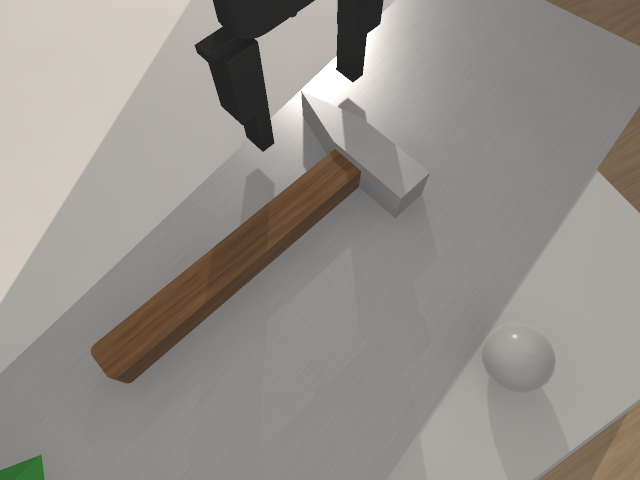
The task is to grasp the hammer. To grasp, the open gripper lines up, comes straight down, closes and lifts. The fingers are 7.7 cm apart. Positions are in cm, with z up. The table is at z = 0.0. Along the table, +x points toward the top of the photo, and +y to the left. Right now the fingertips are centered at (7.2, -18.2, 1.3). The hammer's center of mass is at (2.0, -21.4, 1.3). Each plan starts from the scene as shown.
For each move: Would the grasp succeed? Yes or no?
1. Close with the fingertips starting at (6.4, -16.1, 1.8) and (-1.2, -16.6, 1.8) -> No
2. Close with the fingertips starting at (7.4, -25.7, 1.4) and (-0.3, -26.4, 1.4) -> No
